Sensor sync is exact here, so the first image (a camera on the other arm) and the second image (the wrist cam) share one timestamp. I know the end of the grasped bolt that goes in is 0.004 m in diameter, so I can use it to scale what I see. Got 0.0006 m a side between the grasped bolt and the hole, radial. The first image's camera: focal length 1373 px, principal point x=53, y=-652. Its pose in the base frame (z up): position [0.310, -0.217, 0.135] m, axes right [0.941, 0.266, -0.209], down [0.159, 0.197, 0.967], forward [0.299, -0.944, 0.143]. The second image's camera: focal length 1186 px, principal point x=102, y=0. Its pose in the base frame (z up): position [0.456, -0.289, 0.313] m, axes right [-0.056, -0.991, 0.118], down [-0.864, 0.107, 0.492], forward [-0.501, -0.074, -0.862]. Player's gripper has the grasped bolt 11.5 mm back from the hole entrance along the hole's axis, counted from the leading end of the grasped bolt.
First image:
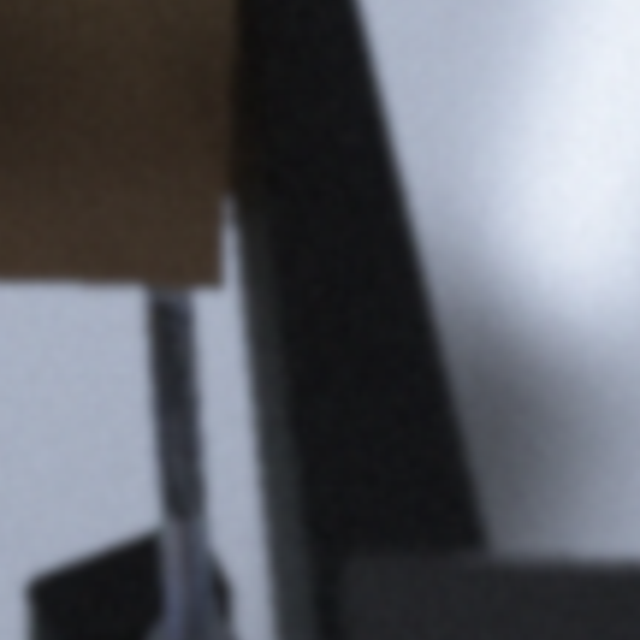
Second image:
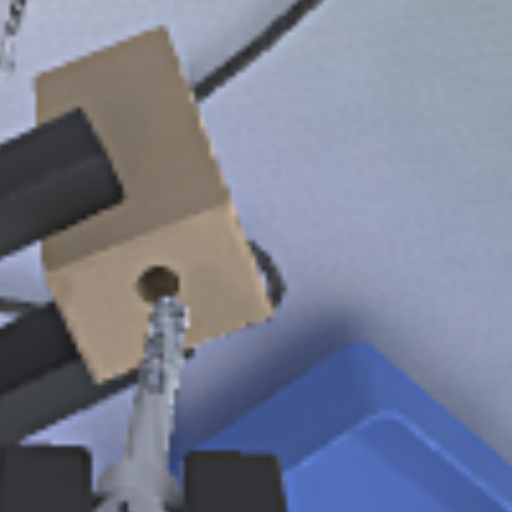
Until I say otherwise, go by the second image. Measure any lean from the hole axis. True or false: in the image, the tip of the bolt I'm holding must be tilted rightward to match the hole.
False

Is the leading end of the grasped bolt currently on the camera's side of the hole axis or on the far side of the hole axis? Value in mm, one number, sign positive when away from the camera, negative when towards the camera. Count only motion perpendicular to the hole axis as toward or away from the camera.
-3.8

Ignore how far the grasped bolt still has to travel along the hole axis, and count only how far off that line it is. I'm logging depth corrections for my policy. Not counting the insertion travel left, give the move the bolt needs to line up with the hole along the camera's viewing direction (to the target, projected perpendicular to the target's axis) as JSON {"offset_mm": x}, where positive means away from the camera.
{"offset_mm": 3.8}

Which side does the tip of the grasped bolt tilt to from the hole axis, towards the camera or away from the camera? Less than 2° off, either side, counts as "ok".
Away

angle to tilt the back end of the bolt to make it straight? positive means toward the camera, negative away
-3°
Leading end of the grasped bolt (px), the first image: x=167, y=283
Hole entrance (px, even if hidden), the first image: x=124, y=164
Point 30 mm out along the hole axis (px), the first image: x=117, y=495
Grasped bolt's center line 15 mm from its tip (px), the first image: x=181, y=478
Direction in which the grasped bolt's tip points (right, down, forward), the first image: [-0.07, -1.00, 0.04]
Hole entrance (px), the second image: x=158, y=285
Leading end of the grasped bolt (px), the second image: x=169, y=312
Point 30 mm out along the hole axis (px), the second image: x=195, y=458
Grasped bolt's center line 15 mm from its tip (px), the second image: x=154, y=399
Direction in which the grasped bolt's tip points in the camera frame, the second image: [0.15, -0.31, 0.94]
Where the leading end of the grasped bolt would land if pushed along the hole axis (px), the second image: x=157, y=256
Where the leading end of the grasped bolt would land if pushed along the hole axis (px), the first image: x=171, y=154
